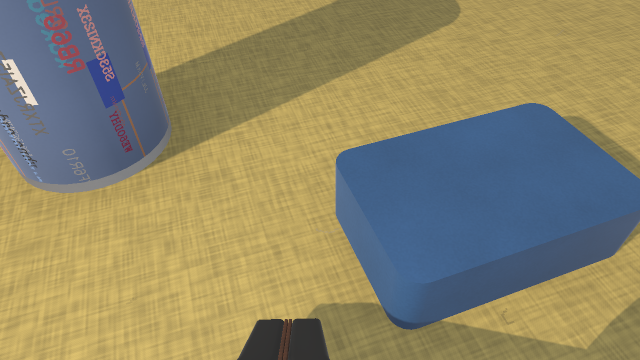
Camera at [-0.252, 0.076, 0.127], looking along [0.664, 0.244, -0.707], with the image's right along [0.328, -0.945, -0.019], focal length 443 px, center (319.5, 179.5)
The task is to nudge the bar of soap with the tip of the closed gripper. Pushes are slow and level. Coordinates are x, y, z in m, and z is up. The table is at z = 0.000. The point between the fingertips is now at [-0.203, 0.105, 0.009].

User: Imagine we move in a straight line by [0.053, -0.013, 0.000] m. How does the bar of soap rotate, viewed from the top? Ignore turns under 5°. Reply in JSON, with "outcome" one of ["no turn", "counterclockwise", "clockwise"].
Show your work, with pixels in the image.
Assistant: The push goes from [289, 339] to [379, 212].
In the image, it goes mostly up.
The center of mass is at [478, 202]. Projected to the push's height, it's at [475, 210].
The push's line passes left of the center of mass.
Pushing up, left of the center of mass, turns it clockwise.
Answer: {"outcome": "clockwise"}
